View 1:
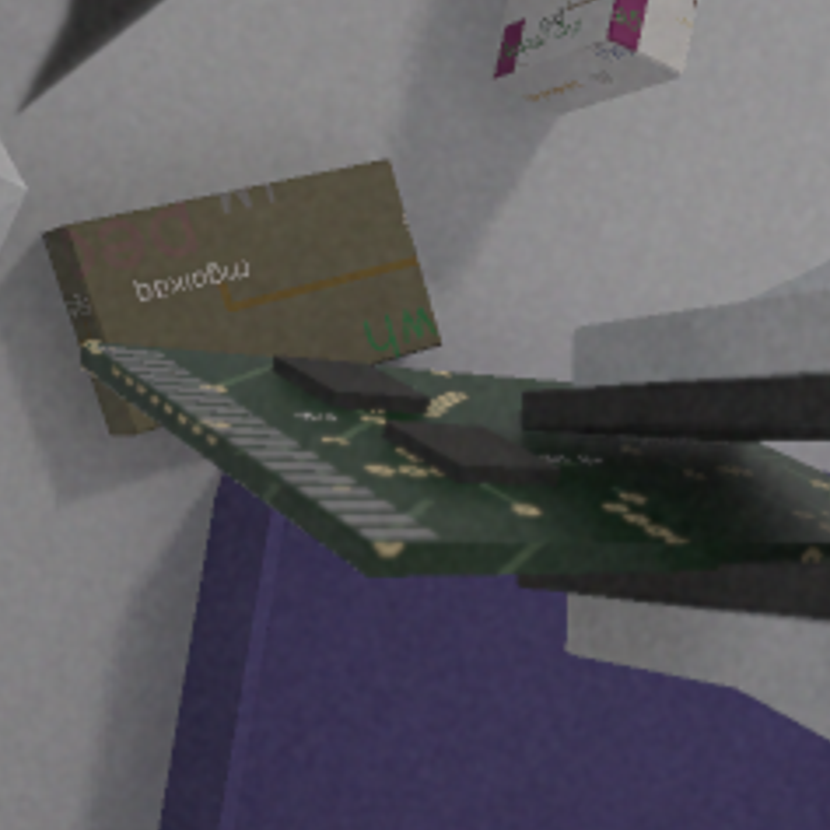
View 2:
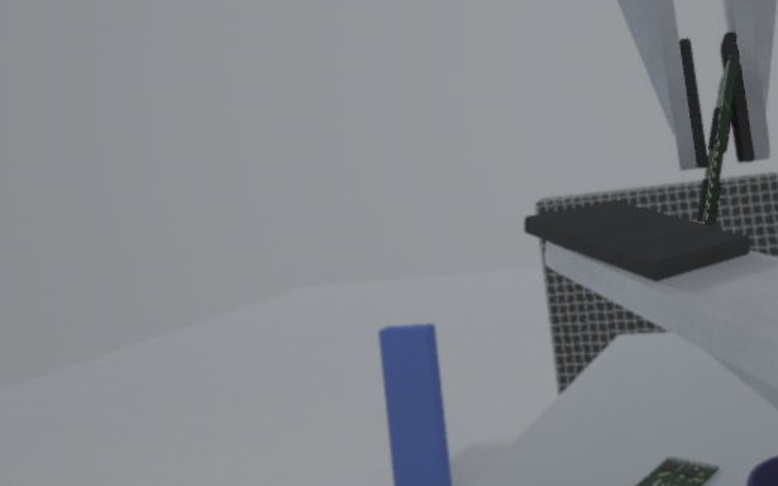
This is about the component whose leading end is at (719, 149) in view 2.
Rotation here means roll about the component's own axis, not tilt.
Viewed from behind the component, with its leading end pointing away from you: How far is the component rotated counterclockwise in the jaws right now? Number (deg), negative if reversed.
17

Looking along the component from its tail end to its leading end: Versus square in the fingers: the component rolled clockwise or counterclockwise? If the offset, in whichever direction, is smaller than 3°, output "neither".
Counterclockwise

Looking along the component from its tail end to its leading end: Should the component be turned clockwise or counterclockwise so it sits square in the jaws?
Clockwise

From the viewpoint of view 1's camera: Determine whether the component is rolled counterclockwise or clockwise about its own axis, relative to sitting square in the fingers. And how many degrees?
Clockwise, 17°
